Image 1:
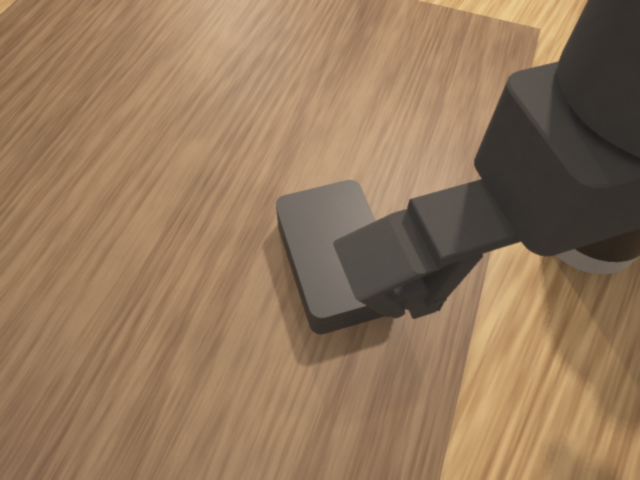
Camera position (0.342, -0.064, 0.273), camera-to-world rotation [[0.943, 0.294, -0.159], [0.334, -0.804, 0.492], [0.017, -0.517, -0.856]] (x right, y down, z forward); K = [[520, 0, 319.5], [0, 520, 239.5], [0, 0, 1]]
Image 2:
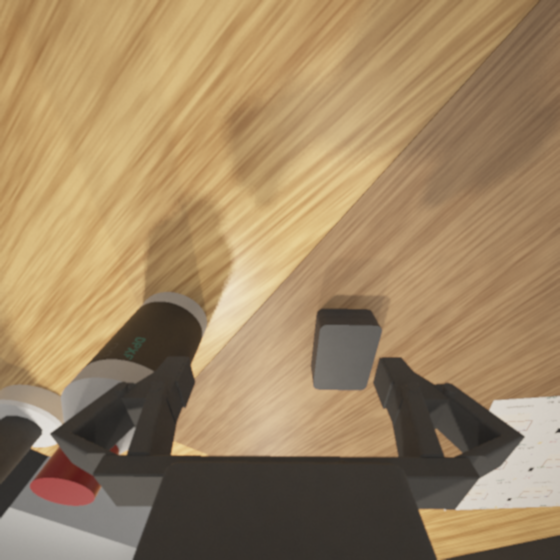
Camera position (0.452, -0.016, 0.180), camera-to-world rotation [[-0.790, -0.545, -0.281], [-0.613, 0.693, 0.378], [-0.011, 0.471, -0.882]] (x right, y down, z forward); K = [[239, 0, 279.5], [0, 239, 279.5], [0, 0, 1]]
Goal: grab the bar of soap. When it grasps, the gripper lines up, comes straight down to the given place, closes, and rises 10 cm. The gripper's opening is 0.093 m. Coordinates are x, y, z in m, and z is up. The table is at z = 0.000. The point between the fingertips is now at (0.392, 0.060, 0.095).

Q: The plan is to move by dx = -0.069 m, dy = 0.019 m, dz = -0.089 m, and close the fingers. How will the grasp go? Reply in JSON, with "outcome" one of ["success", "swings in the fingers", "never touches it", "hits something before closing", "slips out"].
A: {"outcome": "success"}
